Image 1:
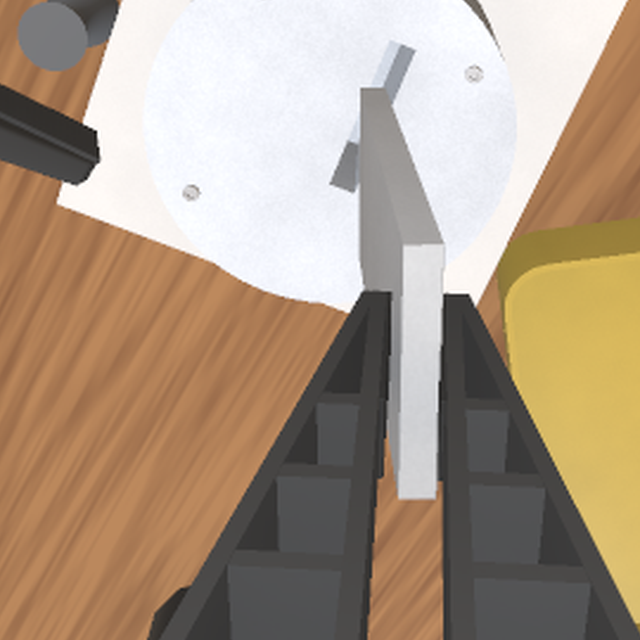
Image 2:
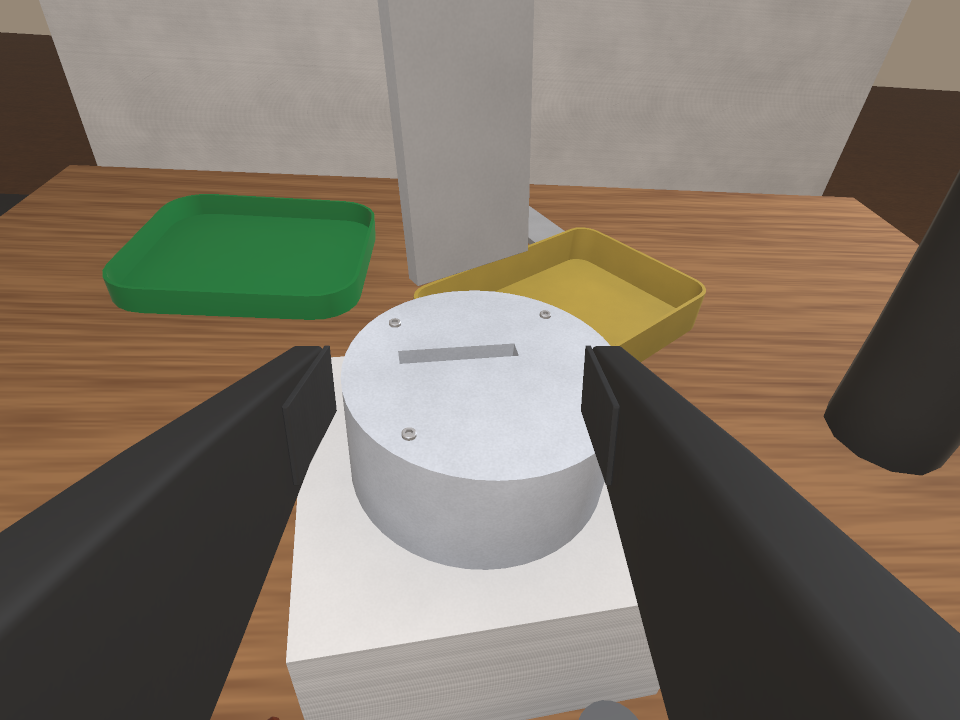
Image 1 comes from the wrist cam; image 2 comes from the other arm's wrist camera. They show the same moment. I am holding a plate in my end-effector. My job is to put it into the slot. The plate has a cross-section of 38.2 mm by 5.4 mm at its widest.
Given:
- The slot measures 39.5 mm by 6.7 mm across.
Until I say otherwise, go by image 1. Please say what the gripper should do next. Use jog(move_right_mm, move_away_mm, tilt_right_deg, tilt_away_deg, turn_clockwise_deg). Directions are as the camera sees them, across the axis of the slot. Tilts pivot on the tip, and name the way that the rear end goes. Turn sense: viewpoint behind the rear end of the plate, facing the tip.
jog(-0.6, -2.8, -4, 4, 22)
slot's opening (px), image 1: [371, 118]
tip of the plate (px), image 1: [371, 174]
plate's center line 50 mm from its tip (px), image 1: [390, 252]
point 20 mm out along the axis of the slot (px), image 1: [370, 144]
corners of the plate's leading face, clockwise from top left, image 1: [360, 88], [385, 87], [383, 256], [358, 256]
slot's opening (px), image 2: [458, 353]
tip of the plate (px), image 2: [470, 264]
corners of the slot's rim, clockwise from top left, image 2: [398, 350], [514, 343], [518, 355], [399, 363]
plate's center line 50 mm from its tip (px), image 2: [463, 82]
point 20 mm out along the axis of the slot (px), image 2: [461, 302]
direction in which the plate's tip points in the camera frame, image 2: [0.02, 0.80, 0.59]
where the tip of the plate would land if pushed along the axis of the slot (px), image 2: [465, 350]
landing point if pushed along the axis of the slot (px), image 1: [373, 129]
